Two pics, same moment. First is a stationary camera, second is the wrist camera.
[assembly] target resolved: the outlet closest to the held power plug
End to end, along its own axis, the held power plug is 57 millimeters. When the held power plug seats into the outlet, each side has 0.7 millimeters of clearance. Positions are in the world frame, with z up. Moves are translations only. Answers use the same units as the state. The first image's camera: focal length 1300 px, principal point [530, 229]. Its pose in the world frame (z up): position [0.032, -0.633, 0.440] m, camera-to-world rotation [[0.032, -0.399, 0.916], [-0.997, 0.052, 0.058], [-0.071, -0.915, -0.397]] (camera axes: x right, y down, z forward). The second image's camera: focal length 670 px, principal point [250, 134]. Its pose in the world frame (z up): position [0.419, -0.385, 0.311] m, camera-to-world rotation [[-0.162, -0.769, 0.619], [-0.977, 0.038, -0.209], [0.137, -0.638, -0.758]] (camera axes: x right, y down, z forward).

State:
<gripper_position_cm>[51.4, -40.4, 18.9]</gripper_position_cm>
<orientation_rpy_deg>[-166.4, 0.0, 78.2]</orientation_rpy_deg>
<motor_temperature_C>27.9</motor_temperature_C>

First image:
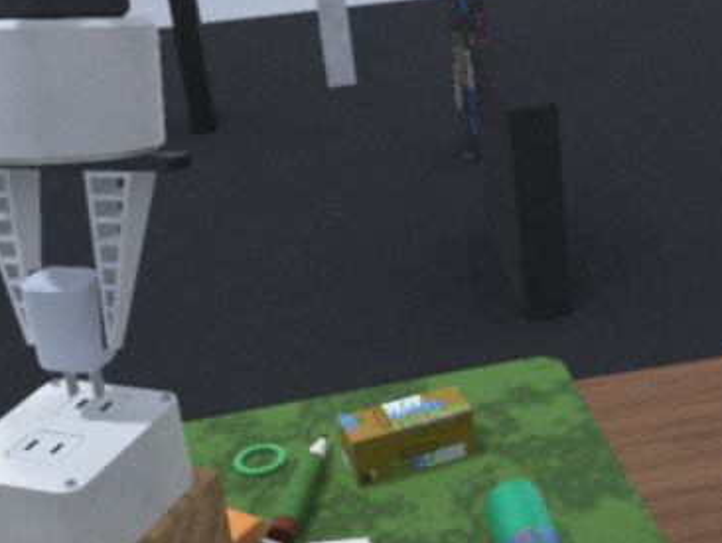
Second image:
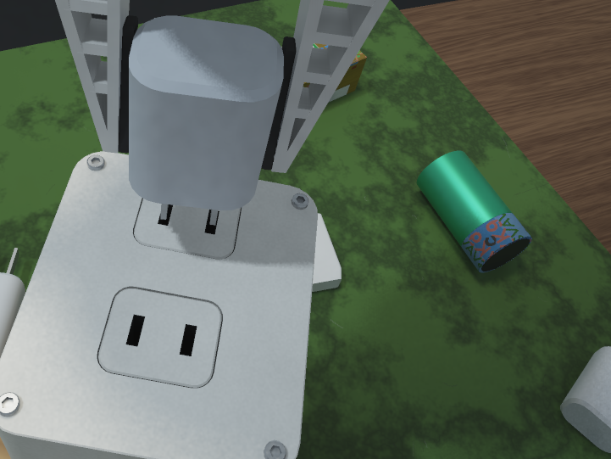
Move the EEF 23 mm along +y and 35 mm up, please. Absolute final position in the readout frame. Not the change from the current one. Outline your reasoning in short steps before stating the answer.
Now at [51.4, -40.4, 18.9]
Move by [0.0, 2.3, 3.5]
x: 51.4 + 0.0 = 51.4
y: -40.4 + 2.3 = -38.1
z: 18.9 + 3.5 = 22.4
Final answer: [51.4, -38.1, 22.4]
